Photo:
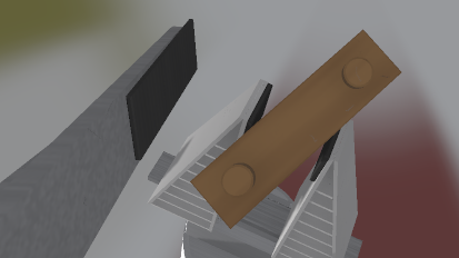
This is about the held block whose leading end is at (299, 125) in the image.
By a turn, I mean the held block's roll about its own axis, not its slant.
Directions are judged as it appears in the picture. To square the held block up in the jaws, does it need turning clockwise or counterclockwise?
counterclockwise
